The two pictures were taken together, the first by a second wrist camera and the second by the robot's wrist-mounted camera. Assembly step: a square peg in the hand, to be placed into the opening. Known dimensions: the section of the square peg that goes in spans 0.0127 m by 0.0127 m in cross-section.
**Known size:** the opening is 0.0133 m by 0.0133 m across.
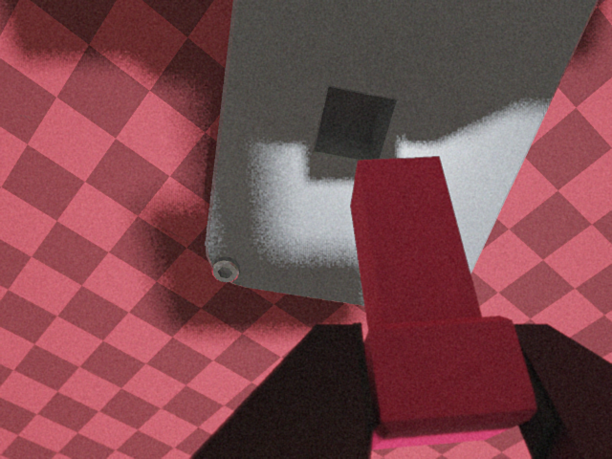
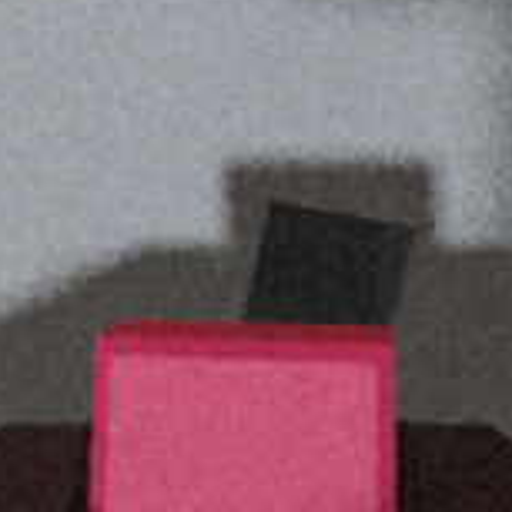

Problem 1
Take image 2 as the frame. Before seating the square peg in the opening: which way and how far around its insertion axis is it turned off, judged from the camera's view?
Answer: counterclockwise 11.6°

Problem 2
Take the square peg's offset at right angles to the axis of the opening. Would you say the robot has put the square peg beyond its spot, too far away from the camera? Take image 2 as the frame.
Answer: No

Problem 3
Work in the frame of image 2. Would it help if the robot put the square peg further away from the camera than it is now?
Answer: Yes

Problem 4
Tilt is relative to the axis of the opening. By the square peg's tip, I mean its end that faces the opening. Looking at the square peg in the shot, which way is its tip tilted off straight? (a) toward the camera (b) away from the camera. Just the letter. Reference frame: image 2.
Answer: b

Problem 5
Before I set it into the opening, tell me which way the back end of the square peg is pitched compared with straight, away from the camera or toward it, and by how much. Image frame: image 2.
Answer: Toward the camera by 28.3°

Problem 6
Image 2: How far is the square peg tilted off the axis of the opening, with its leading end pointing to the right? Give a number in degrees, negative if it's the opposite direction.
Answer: +3.1

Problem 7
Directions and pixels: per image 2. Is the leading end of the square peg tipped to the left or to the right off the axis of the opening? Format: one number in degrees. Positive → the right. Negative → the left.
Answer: +3.1

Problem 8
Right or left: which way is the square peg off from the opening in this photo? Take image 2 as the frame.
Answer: It's off to the left.

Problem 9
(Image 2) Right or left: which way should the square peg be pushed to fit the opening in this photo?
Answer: It should be pushed to the right.
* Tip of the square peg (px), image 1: (391,180)
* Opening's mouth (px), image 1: (354,127)
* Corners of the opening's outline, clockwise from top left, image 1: (328,87), (397,101), (378,164), (314,151)
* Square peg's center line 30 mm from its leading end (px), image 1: (428,363)
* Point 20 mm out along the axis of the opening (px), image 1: (364,172)
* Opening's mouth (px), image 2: (327,280)
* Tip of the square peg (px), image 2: (281,407)
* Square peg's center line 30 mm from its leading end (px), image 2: (252,475)
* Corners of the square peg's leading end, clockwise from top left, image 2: (203,320), (362,325), (361,496), (199,490)
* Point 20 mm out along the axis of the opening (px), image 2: (338,421)
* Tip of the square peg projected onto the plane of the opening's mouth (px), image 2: (277,266)
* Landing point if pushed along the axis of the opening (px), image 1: (377,134)

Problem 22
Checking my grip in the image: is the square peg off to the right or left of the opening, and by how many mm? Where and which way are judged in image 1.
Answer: Right, 3.9 mm

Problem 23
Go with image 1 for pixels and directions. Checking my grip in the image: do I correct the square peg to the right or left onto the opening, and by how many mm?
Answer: Left, 3.9 mm

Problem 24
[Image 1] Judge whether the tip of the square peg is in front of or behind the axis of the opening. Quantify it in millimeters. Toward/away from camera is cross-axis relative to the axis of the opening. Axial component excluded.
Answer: Behind, 2.7 mm

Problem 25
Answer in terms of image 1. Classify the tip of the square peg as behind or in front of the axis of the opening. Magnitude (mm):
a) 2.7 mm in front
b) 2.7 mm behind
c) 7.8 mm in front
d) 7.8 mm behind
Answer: b
